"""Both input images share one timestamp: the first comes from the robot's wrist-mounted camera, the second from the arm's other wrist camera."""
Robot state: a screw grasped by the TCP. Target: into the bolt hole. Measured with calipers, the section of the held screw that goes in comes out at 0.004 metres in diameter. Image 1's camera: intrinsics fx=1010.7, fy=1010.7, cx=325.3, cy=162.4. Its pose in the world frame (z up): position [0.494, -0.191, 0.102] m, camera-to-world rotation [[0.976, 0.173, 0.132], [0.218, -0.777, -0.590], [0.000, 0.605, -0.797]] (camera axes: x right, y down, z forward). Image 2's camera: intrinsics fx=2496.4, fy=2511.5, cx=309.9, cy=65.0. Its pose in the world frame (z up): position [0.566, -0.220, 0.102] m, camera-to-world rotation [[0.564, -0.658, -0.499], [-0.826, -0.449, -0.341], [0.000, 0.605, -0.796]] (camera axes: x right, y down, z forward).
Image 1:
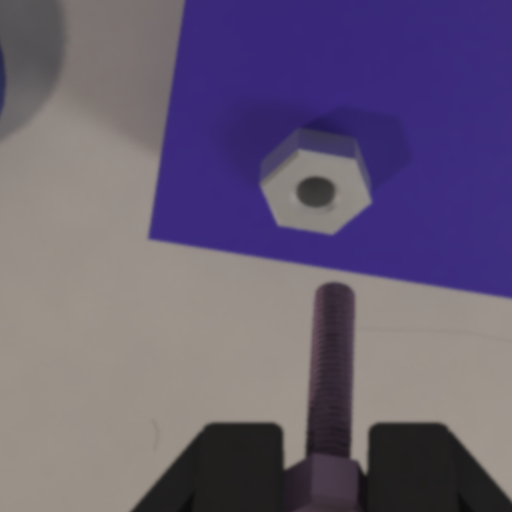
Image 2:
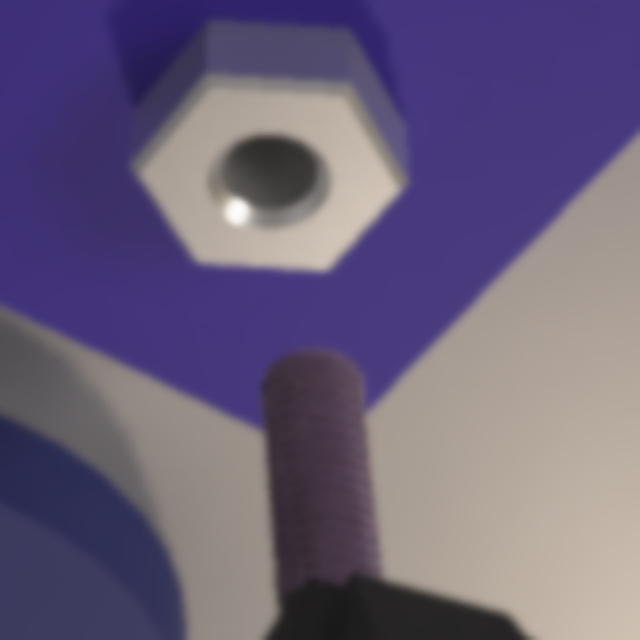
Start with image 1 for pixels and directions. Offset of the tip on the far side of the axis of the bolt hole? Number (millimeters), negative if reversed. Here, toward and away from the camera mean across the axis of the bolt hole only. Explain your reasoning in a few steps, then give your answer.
Image 1: tip at (334, 294), bolt hole at (315, 195)
Image 2: tip at (310, 380), bolt hole at (269, 181)
Let g be the gap along the axis, d the offset away from image 1's camera, and s the offset to the right in image 1
s ≈ 1.9 mm
In image 1 it looks 9.4 mm out along the axis: 0.63 g + 0.78 d - 0.01 s = 9.4
In image 2 it looks 1.7 mm across the axis (right is positive): 0.94 d + 0.35 s = 1.7
Solving: g = 13.6 mm, d = 1.1 mm
Answer: 1.1
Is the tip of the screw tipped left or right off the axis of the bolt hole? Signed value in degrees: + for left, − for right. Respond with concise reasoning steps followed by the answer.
Tip at (334, 294)
20 mm back along its center line: (326, 484)
If it were straight, that would be at (336, 472)
The difference has a component of 9.8 px left
At about 12.47 px/mm, that's 9.8 / 12.47 = 0.8 mm
Its rear end leans asin(0.8 / 20) = 2° that way, so its tip points right
Answer: -2
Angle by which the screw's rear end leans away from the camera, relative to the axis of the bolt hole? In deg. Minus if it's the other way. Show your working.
If it were straight, the screw would be seen about 45° from end-on
It's seen about 50° from end-on
Its rear end leans 50 - 45 = 5° farther from the camera, so its tip points closer to the camera
Answer: 5
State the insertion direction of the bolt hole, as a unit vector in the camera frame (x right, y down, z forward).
[0.00, -0.60, 0.80]
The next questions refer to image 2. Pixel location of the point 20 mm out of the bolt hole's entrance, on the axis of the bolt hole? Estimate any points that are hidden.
(262, 533)
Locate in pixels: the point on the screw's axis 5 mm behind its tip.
(320, 483)
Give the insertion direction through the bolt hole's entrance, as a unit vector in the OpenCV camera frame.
[0.00, -0.60, 0.80]
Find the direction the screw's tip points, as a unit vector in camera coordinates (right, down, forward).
[-0.07, -0.66, 0.75]
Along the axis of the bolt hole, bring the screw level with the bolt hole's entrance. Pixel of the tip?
(310, 157)
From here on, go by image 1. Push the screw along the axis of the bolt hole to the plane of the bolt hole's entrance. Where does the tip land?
(334, 204)
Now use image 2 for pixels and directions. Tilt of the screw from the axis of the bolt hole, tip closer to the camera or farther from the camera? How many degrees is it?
closer, 4 degrees
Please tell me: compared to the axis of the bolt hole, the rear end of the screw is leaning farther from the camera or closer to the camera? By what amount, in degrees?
farther, 4 degrees
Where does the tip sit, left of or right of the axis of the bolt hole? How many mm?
right, 1.8 mm
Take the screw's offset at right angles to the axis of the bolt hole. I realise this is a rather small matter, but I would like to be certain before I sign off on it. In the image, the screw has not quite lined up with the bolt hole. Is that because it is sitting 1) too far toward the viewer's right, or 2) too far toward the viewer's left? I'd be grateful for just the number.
1
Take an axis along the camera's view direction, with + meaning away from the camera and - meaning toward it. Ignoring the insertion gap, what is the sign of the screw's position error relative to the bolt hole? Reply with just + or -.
-
